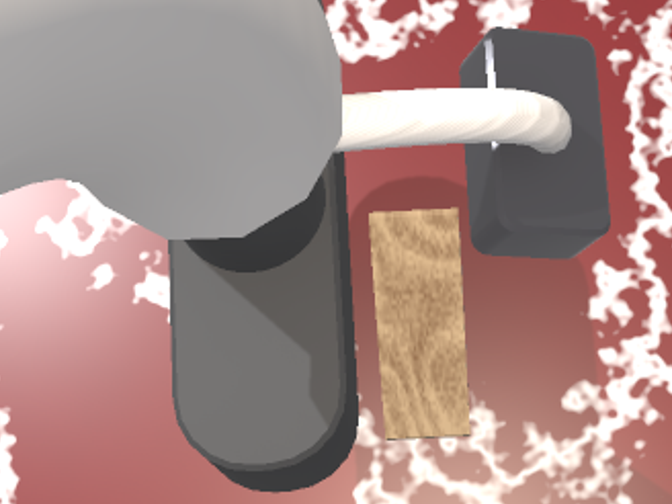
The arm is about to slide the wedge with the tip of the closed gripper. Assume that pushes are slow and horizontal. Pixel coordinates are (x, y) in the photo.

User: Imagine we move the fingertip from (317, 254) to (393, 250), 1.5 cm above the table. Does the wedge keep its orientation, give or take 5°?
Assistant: No.
